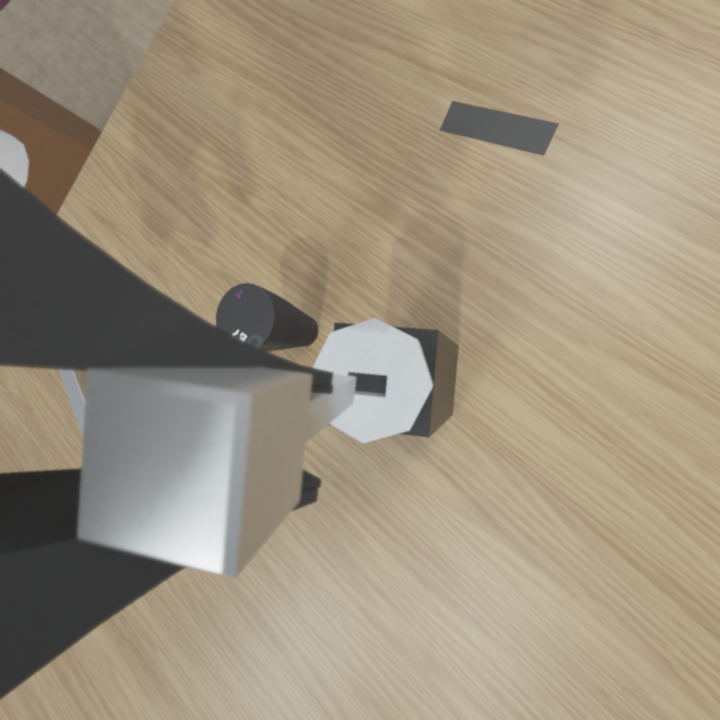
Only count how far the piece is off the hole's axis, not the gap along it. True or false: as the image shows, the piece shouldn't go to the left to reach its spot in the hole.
True
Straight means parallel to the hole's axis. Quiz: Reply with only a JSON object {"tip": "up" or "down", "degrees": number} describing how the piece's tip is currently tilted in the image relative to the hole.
{"tip": "up", "degrees": 5}
